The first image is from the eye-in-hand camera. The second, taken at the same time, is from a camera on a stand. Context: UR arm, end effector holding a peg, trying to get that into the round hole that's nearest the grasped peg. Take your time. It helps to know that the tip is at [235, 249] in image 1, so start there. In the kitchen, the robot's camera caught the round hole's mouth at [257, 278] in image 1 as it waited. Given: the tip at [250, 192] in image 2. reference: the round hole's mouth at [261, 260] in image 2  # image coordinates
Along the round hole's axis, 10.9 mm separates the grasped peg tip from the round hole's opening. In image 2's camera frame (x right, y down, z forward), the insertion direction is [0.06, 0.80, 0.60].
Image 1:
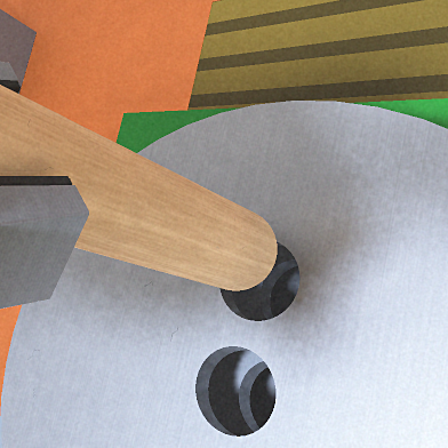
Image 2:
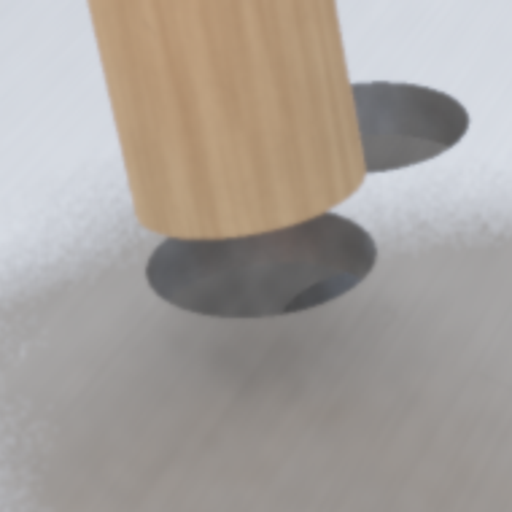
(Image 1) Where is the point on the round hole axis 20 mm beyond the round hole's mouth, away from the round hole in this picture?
[220, 262]
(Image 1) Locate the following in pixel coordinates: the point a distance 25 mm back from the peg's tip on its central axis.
[194, 233]
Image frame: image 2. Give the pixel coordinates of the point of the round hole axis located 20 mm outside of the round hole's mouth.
[240, 80]
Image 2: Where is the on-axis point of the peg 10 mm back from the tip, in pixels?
[231, 95]
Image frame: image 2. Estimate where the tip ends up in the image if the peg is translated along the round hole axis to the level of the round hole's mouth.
[262, 288]
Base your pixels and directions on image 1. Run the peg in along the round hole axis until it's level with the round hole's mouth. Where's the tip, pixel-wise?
[254, 258]
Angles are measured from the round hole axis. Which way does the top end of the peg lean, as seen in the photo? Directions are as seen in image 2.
Left
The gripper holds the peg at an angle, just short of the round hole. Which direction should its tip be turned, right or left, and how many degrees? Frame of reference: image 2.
Left, 4 degrees
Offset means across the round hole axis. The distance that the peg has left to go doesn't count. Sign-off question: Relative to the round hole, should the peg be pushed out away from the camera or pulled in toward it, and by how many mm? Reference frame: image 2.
Out away from the camera, 6.1 mm
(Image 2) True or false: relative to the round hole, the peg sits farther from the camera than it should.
False
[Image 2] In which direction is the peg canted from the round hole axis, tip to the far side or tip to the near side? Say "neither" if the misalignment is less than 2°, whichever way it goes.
near side
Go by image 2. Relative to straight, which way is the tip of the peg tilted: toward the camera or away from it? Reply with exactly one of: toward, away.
toward
